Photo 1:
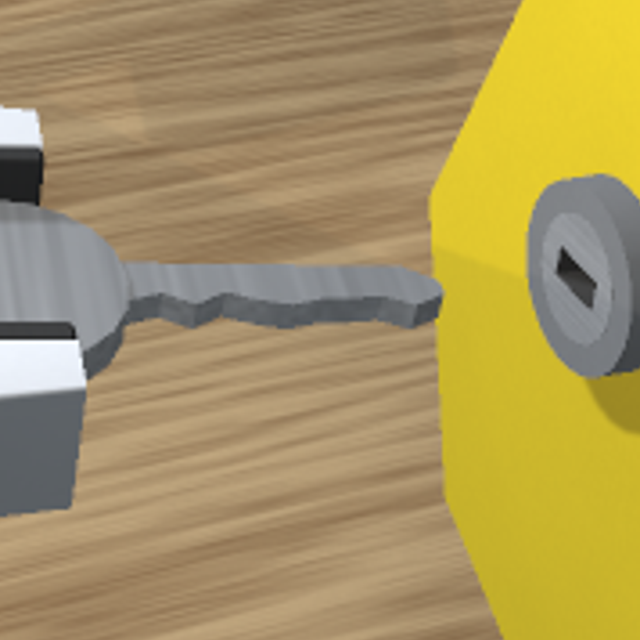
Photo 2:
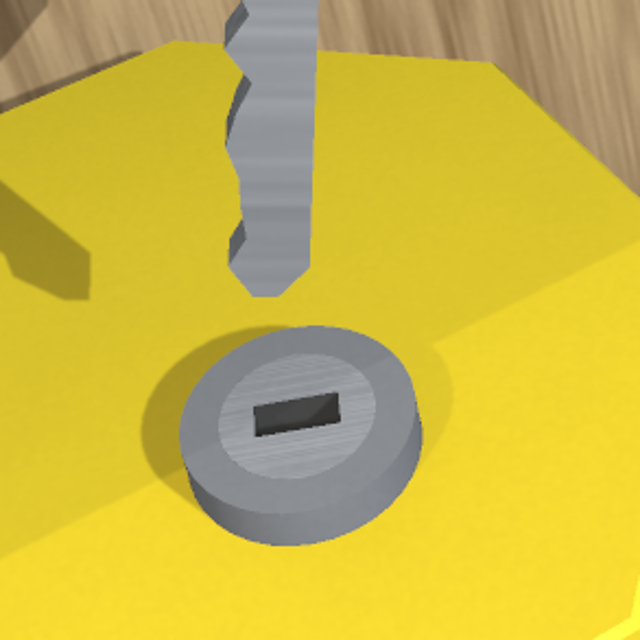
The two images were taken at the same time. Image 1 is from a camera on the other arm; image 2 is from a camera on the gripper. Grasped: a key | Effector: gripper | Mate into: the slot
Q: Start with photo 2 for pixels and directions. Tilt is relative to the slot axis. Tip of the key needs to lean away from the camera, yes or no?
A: No
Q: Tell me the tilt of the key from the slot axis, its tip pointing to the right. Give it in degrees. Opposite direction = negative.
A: -10
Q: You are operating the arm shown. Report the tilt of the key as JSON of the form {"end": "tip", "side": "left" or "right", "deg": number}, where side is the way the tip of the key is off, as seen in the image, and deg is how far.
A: {"end": "tip", "side": "left", "deg": 10}
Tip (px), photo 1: [438, 299]
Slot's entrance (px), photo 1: [576, 278]
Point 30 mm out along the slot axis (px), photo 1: [272, 326]
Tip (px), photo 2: [265, 282]
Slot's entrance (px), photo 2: [296, 414]
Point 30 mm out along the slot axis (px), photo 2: [221, 109]
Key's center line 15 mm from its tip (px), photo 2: [267, 126]
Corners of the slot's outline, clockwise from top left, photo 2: [253, 406], [337, 391], [341, 423], [255, 438]
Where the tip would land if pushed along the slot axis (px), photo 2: [298, 414]
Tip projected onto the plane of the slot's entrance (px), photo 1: [575, 277]
